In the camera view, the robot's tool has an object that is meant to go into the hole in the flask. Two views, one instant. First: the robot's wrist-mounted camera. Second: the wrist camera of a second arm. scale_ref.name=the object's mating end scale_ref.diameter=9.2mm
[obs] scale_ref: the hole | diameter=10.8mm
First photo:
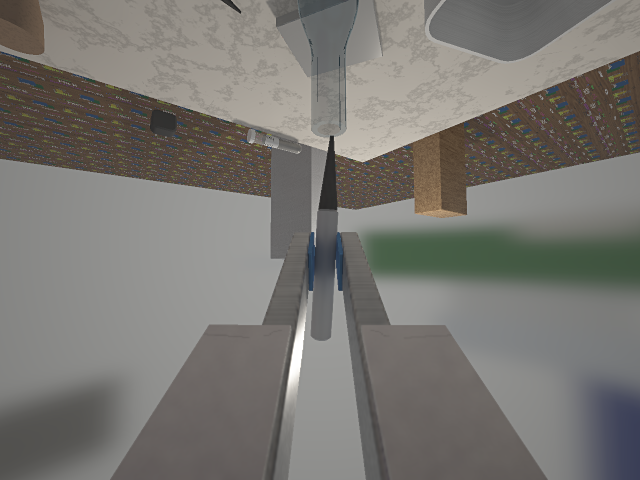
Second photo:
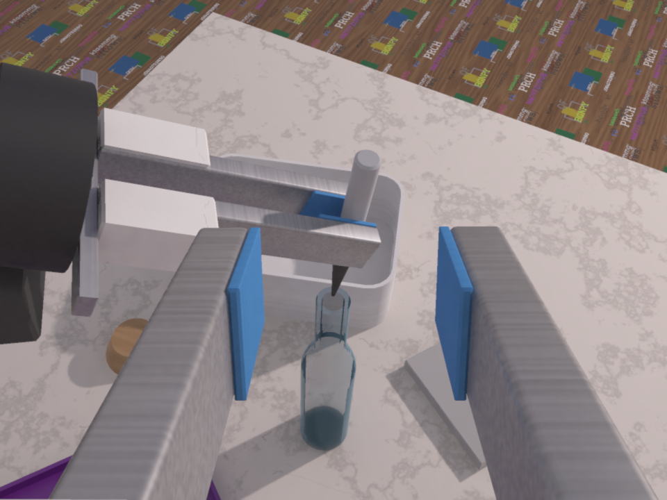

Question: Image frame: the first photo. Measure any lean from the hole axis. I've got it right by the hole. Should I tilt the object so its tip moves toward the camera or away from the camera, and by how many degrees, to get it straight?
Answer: Tip away from the camera, 5°
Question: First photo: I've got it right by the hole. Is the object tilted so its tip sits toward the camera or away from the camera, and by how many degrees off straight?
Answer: Tip toward the camera, 5°
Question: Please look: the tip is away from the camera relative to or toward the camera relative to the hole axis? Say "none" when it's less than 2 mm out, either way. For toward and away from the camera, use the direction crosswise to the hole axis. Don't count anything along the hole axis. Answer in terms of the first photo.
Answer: none
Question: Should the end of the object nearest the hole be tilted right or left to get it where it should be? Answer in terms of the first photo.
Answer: left
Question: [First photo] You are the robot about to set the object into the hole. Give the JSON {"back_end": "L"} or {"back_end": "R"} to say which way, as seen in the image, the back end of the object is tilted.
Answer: {"back_end": "L"}
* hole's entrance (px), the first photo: [328, 129]
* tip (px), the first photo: [332, 136]
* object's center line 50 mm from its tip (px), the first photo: [326, 243]
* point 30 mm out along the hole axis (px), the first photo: [329, 193]
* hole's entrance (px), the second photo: [333, 301]
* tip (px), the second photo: [333, 294]
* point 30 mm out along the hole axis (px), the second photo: [336, 262]
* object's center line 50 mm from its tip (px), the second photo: [349, 231]
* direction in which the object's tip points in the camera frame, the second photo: [-0.13, 0.56, 0.81]
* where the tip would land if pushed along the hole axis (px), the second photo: [332, 298]
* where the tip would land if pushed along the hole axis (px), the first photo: [331, 129]
